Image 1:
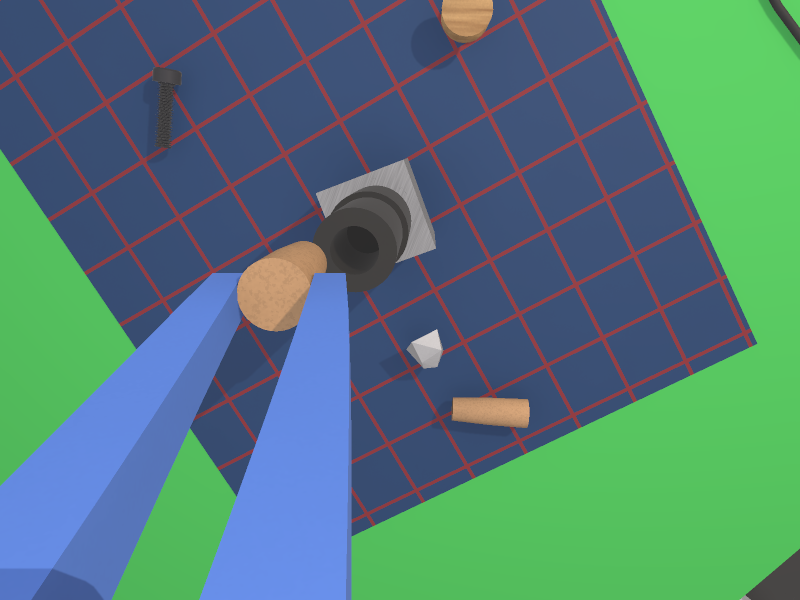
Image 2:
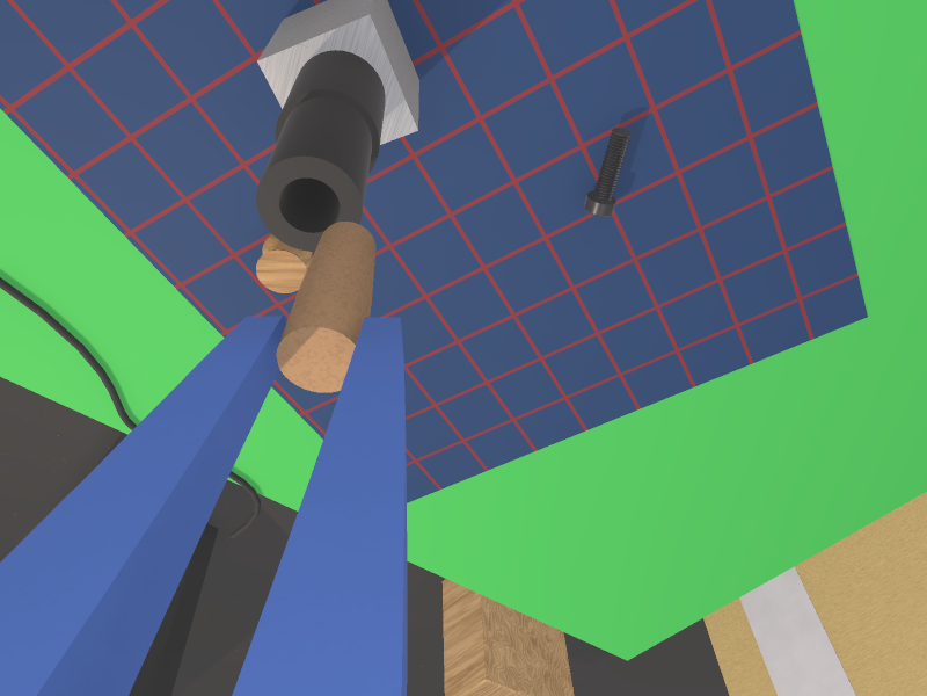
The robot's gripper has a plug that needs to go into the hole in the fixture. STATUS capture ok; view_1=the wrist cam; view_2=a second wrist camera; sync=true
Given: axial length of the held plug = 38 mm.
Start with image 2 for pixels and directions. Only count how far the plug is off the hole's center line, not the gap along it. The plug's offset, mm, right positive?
10 mm
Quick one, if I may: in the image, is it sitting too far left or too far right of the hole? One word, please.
right
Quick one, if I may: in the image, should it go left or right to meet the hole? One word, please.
left
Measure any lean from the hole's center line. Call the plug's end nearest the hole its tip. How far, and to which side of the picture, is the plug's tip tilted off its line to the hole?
2° to the right
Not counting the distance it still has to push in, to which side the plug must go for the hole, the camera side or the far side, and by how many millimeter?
To the far side, 3 mm.
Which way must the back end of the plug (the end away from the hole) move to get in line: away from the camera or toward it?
Toward it
